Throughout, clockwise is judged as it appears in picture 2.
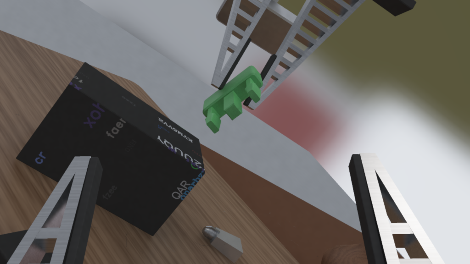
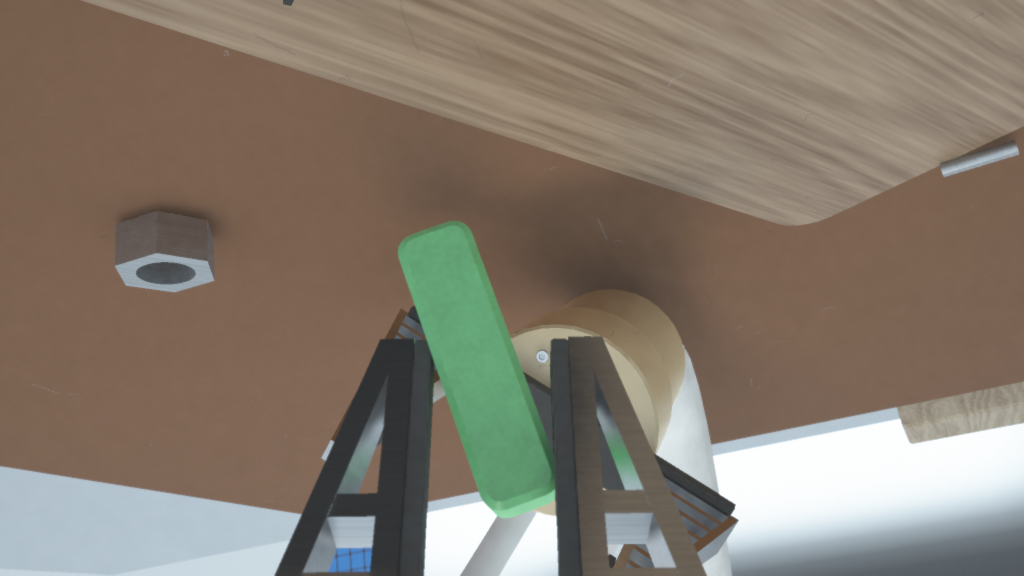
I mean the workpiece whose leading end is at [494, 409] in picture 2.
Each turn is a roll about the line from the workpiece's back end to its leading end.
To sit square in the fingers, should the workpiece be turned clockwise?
yes
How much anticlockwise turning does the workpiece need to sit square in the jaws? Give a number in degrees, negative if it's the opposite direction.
-19
